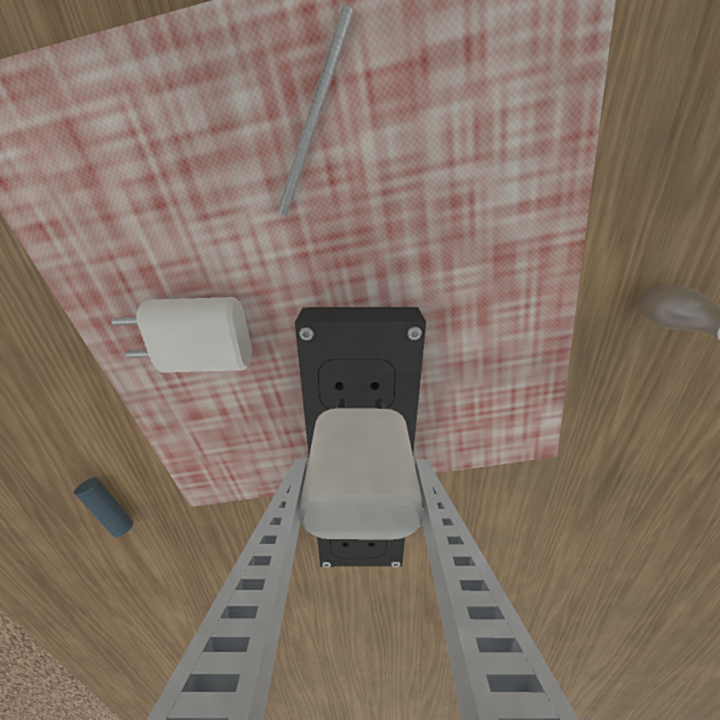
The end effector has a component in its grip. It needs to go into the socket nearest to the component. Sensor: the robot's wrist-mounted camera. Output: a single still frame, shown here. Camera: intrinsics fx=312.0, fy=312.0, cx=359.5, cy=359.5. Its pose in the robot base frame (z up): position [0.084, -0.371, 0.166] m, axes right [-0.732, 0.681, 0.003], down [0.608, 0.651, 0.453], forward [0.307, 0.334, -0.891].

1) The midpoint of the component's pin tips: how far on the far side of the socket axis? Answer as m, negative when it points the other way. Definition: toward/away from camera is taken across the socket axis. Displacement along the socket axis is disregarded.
+0.0018

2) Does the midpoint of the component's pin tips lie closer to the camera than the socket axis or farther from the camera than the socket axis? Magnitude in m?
0.0018 m farther

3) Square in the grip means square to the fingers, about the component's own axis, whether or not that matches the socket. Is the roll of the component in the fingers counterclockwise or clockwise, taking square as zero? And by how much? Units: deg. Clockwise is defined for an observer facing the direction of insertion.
0°

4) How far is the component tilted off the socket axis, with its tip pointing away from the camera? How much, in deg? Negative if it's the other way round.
0

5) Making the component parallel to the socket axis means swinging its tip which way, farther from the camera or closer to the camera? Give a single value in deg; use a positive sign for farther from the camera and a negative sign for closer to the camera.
0

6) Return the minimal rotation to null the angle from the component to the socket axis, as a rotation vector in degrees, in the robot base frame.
[0, 0, 0]

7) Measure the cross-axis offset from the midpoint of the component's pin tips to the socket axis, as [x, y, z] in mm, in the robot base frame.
[0.2, -2.6, 0.0]

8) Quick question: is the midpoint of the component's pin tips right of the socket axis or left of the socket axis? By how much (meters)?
0.0019 m right
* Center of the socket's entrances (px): [356, 386]
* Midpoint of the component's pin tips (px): [360, 401]
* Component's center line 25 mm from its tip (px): [360, 435]
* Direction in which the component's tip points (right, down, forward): [0.00, -0.45, 0.89]
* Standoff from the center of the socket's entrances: 0.0118 m
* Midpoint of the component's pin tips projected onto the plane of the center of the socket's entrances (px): [360, 389]
